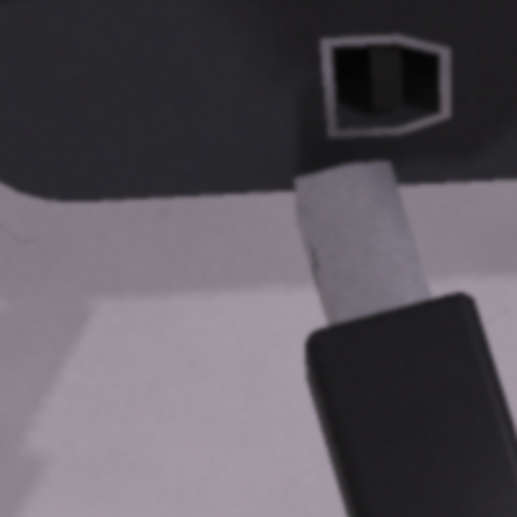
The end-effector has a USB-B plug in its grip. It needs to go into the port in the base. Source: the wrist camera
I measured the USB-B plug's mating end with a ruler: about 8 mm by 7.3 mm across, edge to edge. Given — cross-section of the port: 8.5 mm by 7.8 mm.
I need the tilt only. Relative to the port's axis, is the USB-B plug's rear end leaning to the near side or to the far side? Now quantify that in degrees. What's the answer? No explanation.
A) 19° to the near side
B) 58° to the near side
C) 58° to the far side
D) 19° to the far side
D
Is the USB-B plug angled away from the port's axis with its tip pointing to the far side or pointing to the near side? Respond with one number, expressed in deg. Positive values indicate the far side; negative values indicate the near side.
-19
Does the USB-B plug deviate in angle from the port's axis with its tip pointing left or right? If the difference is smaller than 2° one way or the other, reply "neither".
left
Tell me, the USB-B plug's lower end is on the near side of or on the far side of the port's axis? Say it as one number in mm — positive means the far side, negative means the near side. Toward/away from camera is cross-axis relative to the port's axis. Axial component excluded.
7.4
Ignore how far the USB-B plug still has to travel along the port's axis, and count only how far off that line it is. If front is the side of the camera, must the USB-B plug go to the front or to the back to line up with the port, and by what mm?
To the front, 7.4 mm.
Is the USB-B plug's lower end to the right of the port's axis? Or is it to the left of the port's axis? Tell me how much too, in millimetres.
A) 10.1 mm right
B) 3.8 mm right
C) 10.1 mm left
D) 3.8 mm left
D
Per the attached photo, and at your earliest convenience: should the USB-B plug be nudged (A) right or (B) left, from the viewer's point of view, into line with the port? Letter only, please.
A
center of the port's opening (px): (387, 86)
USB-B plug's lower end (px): (341, 186)
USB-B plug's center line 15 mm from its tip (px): (397, 369)
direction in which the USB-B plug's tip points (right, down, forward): [-0.29, -0.94, 0.19]
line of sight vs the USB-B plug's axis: 67°
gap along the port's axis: 2.7 mm
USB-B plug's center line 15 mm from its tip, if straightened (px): (349, 344)
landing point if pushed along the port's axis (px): (340, 159)
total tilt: 23°
